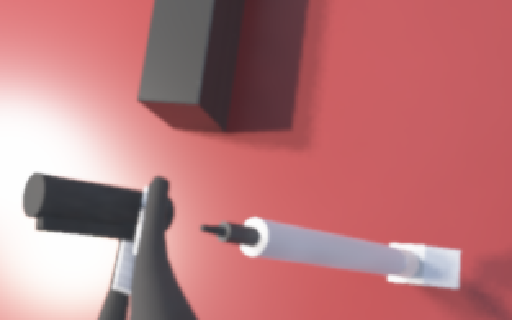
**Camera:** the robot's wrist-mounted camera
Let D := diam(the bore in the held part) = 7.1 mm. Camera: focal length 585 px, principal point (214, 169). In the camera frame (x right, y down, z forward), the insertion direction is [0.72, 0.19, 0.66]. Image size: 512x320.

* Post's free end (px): (201, 227)
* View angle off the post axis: 48.5°
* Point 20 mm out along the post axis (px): (140, 217)
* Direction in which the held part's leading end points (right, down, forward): [0.72, 0.17, 0.67]
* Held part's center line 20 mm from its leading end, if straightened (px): (86, 200)
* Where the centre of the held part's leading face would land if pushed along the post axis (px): (228, 226)
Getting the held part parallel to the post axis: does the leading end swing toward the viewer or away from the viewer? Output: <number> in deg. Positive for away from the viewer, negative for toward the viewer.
-0.7
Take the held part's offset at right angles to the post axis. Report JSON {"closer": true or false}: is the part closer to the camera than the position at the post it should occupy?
{"closer": true}
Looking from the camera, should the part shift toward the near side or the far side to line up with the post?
Far side
